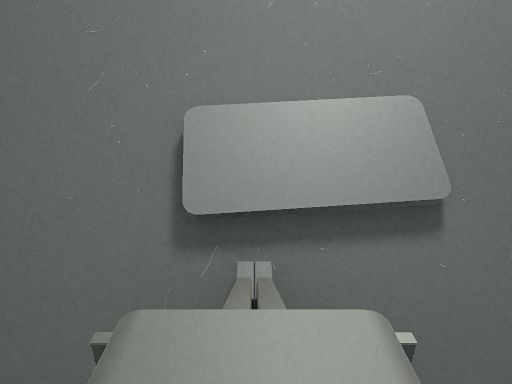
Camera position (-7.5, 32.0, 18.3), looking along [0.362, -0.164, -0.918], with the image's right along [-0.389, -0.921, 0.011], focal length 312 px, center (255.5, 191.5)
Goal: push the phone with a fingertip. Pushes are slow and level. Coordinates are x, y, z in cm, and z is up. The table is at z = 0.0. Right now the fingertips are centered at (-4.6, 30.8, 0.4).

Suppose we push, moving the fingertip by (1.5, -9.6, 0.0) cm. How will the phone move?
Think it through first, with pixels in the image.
The push goes from (254, 266) to (385, 185).
In the image, it goes mostly right.
The center of mass is at (310, 153).
The push's line passes below the center of mass.
Pushing right, below the center of mass, turns it counterclockwise.
Answer: It slides, and turns counterclockwise by about 10° (seen from above).

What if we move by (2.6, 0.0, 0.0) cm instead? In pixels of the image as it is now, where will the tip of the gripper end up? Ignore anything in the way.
(237, 225)

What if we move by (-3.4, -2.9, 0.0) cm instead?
(326, 303)

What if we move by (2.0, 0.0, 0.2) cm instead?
(240, 233)

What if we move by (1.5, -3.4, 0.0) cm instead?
(296, 221)

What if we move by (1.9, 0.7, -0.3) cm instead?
(229, 241)
